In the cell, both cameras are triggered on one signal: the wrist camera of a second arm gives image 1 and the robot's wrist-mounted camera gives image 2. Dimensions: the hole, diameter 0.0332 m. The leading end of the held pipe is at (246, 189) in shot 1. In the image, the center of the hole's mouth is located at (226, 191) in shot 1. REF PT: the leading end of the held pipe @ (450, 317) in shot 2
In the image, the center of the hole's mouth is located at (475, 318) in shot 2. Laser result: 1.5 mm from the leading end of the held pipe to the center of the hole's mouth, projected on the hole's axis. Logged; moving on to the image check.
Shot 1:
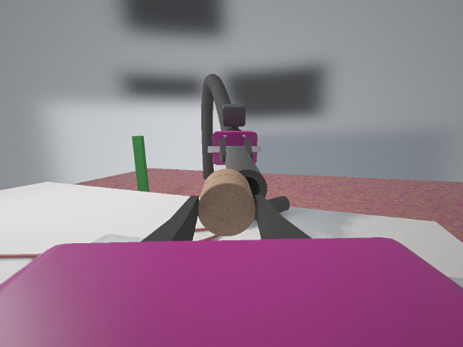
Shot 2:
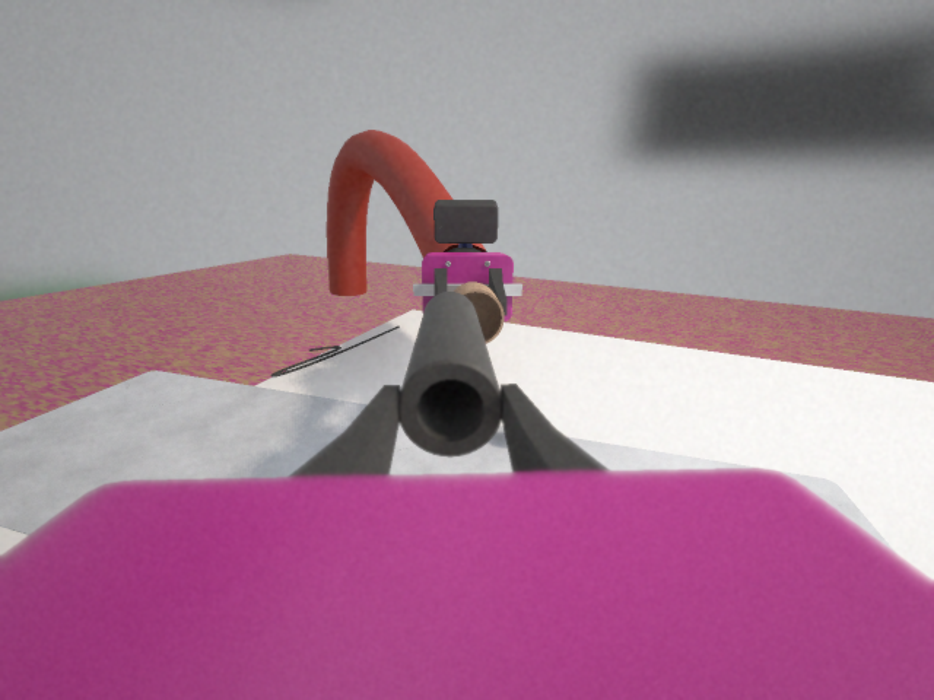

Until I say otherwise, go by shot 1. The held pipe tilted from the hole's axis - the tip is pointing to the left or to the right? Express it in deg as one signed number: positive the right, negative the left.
0
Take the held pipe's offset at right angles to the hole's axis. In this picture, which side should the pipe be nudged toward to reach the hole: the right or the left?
It should be nudged toward the left.
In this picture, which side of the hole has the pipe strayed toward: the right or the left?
It has strayed toward the right.
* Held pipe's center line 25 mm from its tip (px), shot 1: (244, 180)
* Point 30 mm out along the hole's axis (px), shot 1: (226, 180)
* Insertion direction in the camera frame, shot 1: [0.03, 0.26, -0.97]
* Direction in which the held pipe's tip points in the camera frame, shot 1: [0.03, 0.26, -0.97]
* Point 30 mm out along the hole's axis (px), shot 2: (478, 329)
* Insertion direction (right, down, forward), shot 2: [-0.04, -0.28, 0.96]
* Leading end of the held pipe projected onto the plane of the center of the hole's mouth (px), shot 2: (449, 317)
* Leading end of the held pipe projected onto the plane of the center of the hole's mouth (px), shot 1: (246, 190)
